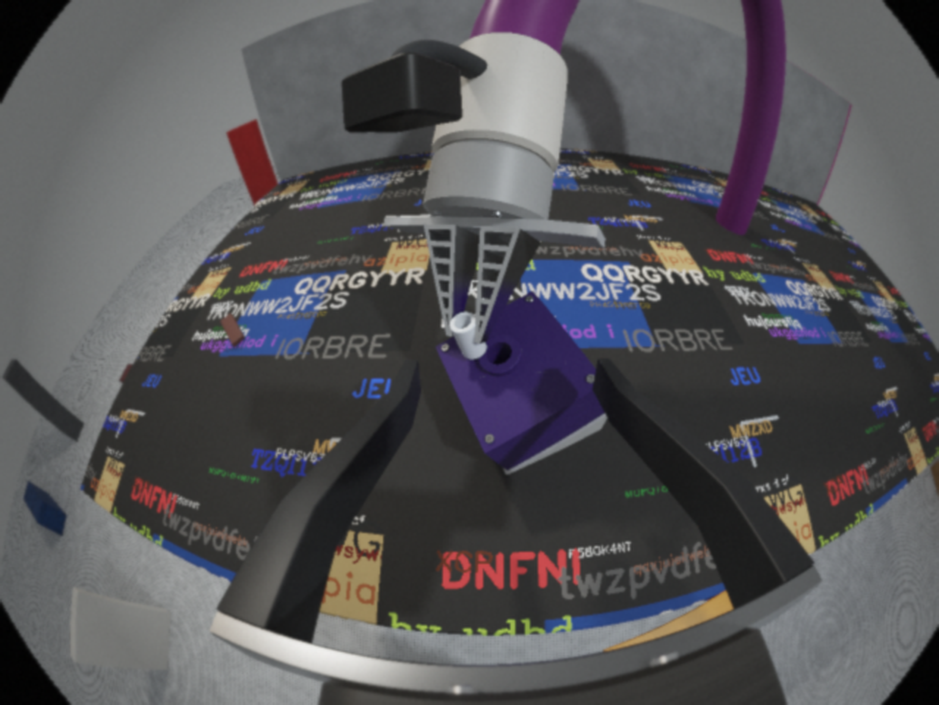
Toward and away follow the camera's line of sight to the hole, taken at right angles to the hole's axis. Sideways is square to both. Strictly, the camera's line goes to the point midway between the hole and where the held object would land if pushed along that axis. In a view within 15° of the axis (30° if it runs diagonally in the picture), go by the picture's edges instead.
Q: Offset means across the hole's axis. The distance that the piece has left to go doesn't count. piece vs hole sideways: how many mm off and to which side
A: 11.0 mm, left
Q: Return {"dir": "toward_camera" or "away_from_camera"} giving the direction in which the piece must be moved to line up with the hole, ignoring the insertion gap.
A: {"dir": "toward_camera"}
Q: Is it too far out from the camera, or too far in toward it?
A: Too far out from the camera, 10.9 mm.
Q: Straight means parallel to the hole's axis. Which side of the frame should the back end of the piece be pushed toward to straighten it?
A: Left
